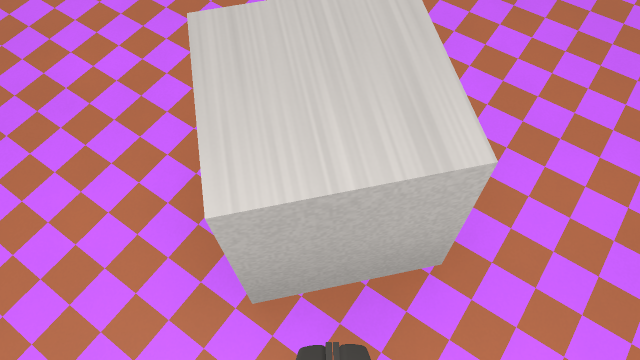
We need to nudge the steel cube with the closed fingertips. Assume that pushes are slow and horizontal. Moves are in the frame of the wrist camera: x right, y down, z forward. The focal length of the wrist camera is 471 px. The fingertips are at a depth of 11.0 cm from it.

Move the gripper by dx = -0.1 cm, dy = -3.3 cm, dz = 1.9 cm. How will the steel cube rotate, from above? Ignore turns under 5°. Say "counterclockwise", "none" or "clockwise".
none

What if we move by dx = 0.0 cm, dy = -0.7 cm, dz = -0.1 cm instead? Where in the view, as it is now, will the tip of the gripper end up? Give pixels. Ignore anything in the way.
[333, 327]
